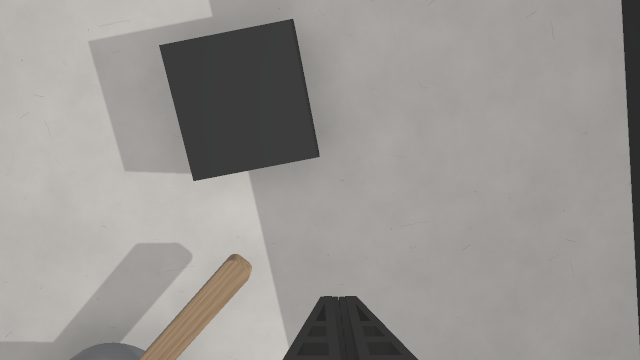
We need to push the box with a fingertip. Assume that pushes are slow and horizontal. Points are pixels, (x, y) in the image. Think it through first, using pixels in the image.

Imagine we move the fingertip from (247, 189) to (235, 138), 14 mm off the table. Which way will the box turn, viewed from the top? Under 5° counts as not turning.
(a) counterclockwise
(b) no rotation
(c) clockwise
Center of mass: (244, 102)
Looking along the push, its line passes 14 mm left of the center of mass.
Pushing on the left turns it clockwise.
Answer: c
